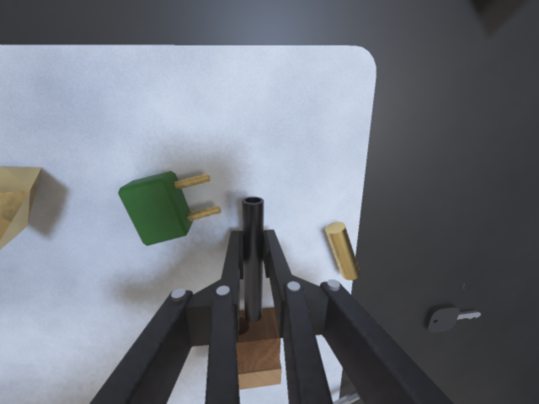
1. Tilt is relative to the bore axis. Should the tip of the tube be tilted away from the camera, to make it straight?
No
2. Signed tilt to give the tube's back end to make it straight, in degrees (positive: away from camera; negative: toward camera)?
+2°
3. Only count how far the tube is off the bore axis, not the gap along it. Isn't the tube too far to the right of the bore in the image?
Yes
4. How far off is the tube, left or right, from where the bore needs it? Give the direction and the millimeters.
10 mm right
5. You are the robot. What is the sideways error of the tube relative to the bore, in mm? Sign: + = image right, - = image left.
+10 mm
